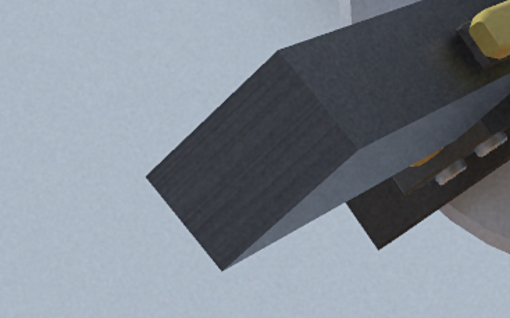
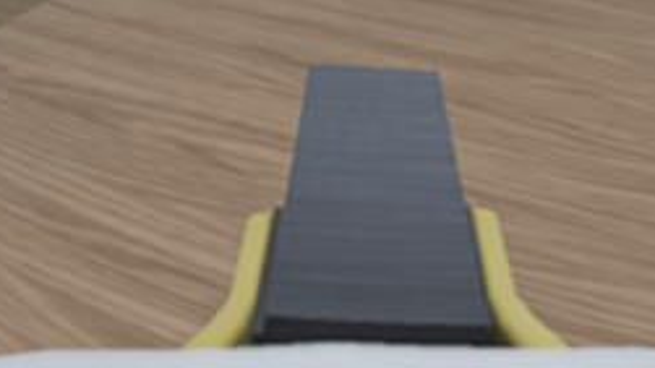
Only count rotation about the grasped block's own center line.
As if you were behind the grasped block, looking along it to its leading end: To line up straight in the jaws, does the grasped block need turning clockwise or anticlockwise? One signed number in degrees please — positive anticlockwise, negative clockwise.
5
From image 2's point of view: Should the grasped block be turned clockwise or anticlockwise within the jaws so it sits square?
Anticlockwise
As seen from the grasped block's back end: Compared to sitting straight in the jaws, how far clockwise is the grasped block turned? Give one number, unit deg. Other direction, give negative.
5
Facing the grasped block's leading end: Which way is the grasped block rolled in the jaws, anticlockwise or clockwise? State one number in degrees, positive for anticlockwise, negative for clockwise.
5
